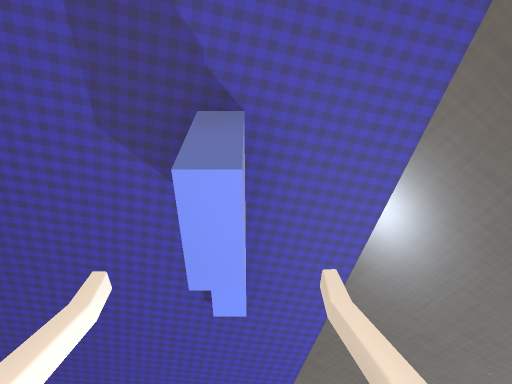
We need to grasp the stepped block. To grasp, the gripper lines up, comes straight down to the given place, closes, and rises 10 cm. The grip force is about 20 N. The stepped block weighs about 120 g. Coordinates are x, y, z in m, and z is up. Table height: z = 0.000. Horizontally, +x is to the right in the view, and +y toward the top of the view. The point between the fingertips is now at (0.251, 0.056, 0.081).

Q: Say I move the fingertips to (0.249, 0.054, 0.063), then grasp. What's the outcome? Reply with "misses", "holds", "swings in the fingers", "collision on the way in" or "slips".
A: holds
